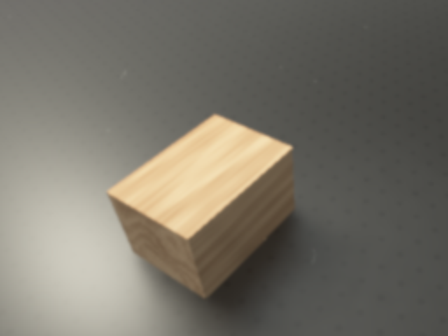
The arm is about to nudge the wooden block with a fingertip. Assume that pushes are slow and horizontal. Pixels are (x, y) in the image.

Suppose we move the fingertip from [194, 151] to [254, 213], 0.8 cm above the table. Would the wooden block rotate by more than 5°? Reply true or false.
true
